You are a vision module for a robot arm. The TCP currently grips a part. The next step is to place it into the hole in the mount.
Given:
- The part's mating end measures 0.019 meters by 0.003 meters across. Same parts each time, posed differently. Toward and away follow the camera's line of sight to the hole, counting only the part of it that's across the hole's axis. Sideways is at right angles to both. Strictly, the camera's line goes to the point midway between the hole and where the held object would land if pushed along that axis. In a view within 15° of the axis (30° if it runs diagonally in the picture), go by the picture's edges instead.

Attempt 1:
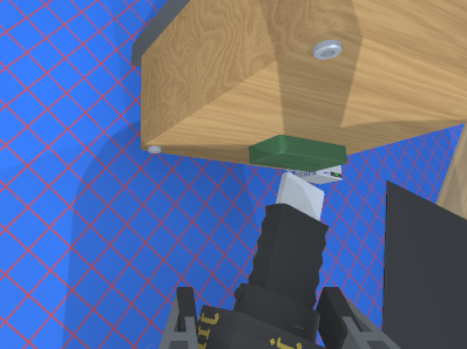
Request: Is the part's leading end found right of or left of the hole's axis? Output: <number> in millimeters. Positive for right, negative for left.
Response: 1.3
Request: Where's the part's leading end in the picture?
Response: (303, 182)

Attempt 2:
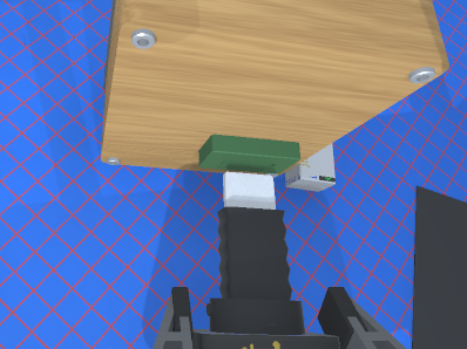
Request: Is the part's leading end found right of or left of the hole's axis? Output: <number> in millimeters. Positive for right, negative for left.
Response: -0.3
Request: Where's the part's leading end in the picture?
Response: (248, 174)

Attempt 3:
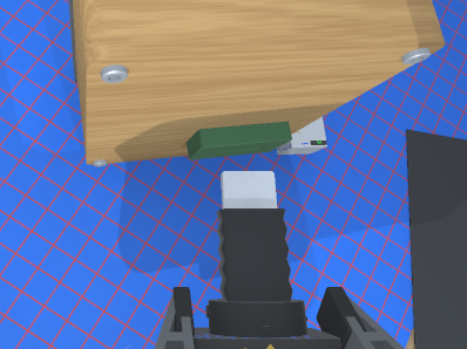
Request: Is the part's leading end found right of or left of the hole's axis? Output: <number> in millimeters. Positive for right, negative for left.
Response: 1.4
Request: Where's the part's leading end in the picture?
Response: (247, 172)

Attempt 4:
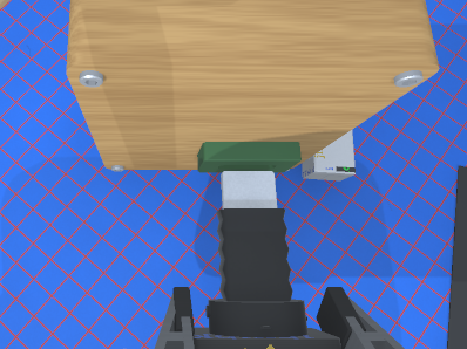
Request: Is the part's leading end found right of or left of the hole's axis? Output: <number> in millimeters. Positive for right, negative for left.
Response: 0.0
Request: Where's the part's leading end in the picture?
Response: (247, 172)

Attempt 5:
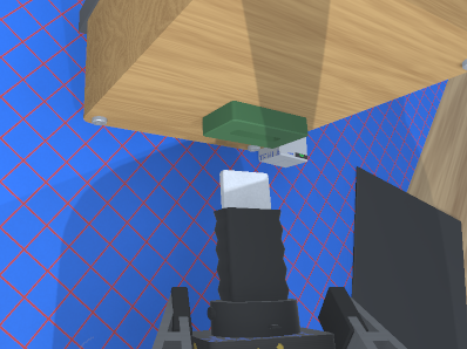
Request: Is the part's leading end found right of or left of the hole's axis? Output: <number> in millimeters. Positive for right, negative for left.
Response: -4.9
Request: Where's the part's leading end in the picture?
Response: (244, 172)

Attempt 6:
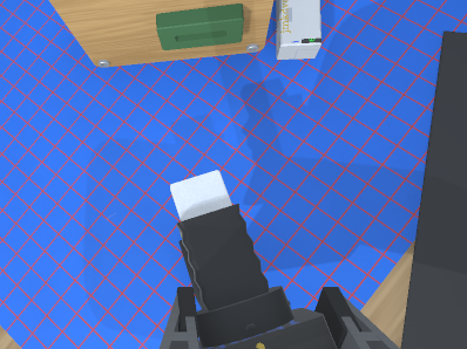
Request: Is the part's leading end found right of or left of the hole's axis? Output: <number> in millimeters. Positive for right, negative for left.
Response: -4.5
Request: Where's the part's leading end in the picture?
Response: (194, 177)

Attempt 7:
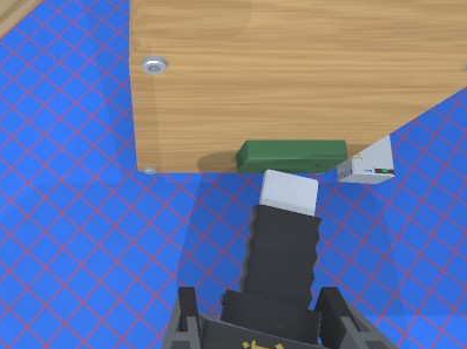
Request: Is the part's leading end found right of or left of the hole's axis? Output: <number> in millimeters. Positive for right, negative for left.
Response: 0.3
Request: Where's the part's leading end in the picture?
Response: (291, 175)

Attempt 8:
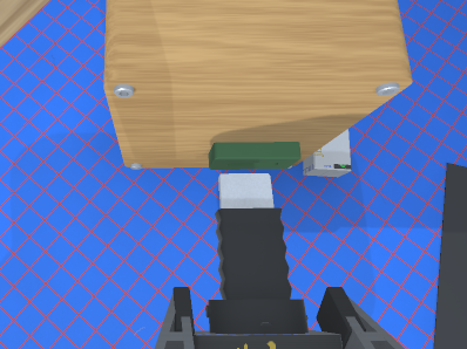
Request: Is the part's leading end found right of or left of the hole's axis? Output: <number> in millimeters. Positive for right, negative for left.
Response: -3.6
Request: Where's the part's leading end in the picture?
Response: (243, 174)
